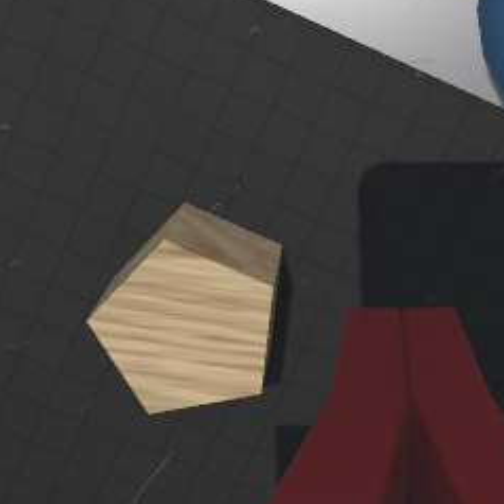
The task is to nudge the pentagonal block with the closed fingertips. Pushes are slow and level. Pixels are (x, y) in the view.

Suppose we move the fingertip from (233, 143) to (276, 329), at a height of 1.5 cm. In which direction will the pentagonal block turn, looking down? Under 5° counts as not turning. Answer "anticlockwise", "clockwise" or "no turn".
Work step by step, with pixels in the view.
In the view, it goes mostly down.
The center of mass is at (196, 307).
The push's line passes right of the center of mass.
Pushing down, right of the center of mass, turns it clockwise.
Answer: clockwise
